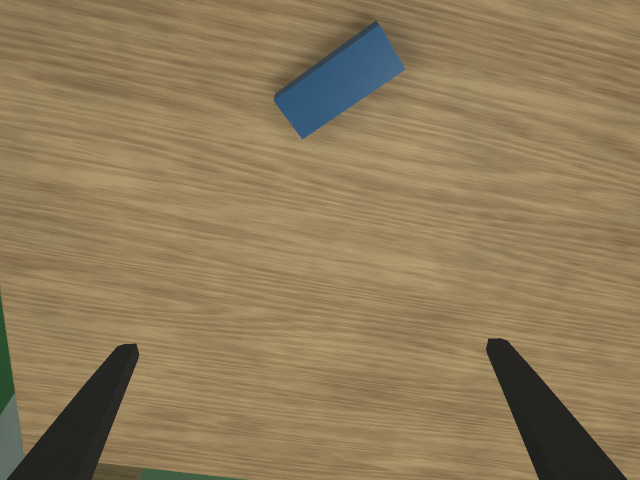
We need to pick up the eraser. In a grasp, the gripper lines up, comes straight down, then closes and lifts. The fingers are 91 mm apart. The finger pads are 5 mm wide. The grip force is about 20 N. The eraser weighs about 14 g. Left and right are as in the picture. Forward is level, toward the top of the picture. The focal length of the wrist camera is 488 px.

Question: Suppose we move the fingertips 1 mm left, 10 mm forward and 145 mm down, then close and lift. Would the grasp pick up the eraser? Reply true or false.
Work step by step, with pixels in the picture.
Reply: Open fingertips: (217, 127) and (398, 125)
Their height above the table: 6 mm
Way in: clear.
The fingers overlap it by 6 mm from their tips.
They meet a corner or a slope.
That's too steep for friction to hold.
Answer: false
